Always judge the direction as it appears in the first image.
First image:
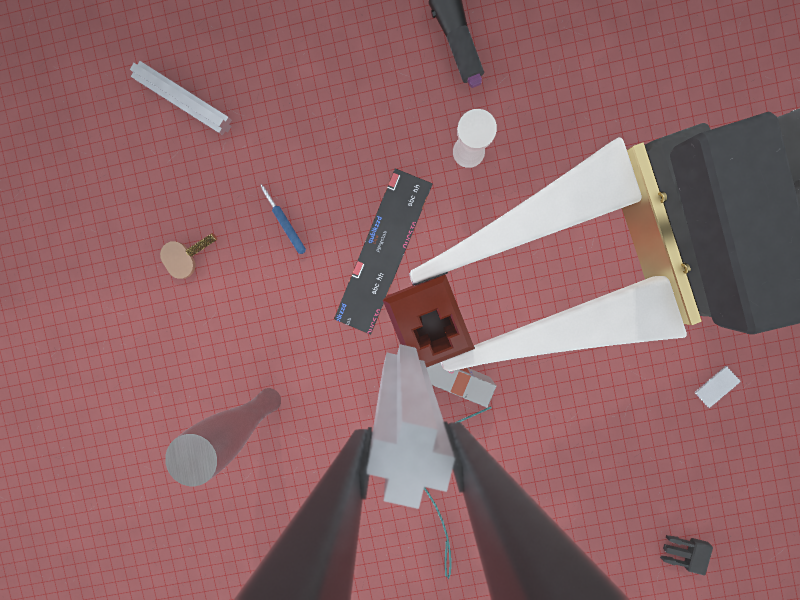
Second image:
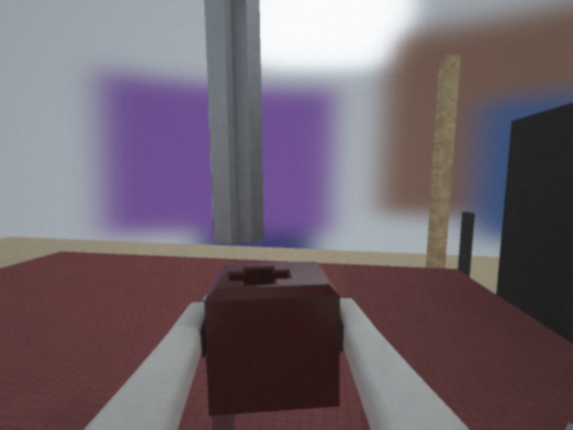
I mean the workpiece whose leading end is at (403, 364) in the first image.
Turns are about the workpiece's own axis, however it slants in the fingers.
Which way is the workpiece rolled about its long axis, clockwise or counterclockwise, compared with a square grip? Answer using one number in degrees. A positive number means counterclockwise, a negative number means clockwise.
-17.1
